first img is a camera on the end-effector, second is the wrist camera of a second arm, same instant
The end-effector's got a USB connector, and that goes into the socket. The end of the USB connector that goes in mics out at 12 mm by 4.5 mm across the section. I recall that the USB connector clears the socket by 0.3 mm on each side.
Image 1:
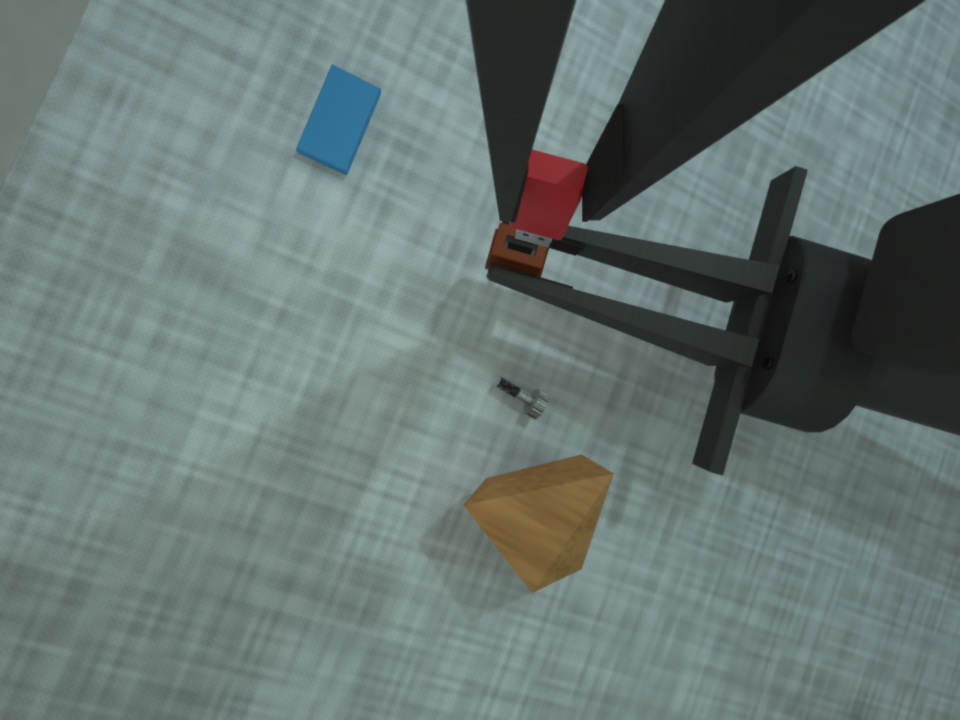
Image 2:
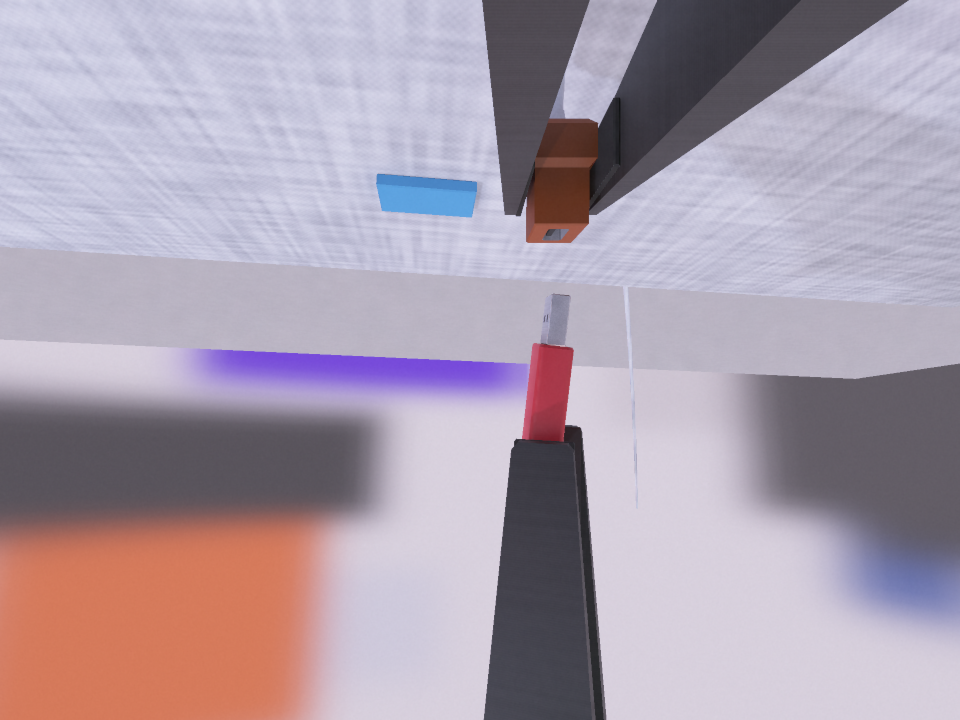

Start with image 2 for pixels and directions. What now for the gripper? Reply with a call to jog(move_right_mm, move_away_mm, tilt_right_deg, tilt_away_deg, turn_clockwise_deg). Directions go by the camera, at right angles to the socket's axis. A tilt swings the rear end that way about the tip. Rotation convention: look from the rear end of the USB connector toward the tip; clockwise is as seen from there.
jog(-0.8, 3.0, 6, 0, 0)
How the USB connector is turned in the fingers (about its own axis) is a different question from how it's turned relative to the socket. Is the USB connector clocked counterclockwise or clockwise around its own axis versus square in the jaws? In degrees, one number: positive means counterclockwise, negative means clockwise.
-16
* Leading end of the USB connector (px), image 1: (533, 237)
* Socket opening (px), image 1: (520, 245)
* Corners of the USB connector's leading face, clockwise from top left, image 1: (517, 226), (551, 235), (548, 247), (514, 238)
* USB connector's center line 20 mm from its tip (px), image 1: (541, 212)
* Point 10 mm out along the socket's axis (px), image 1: (523, 238)
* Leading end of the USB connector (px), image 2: (557, 296)
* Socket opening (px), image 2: (554, 234)
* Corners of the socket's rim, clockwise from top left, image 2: (548, 229), (569, 229), (560, 240), (541, 240)
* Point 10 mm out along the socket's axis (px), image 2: (554, 275)
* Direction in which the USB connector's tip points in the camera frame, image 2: [0.11, -0.99, -0.06]
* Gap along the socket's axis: 16 mm
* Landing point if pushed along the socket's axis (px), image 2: (558, 232)
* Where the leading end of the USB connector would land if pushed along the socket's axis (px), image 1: (528, 248)
